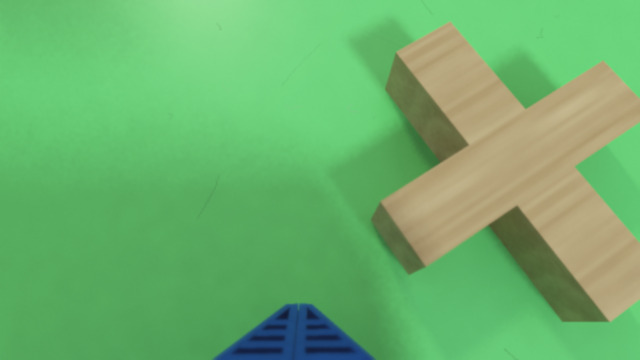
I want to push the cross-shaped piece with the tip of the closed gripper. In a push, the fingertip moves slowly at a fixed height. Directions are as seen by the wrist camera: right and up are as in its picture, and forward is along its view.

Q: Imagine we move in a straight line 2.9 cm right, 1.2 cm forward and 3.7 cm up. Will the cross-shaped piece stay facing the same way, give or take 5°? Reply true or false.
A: false

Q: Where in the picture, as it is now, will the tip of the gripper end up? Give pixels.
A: (412, 165)

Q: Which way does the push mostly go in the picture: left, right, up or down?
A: up

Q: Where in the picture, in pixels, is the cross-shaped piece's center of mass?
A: (505, 168)

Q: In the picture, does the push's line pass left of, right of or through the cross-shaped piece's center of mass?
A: Left of it

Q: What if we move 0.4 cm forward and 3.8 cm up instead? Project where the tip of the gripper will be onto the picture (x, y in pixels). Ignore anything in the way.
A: (300, 157)

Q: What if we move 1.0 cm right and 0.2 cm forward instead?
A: (340, 318)
